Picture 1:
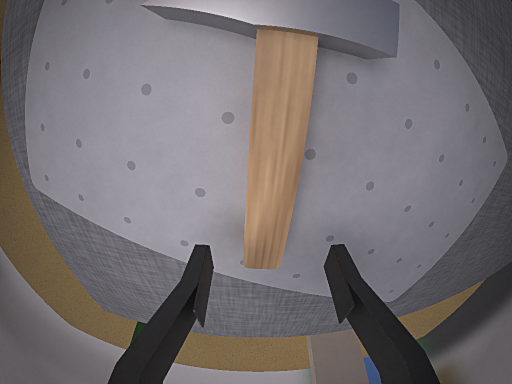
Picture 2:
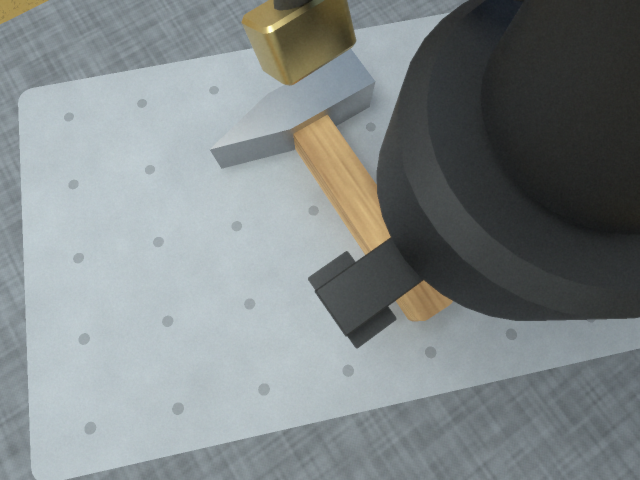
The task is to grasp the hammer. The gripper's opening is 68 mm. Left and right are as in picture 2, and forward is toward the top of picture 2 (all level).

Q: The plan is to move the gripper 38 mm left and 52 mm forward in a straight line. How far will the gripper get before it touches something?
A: All the way
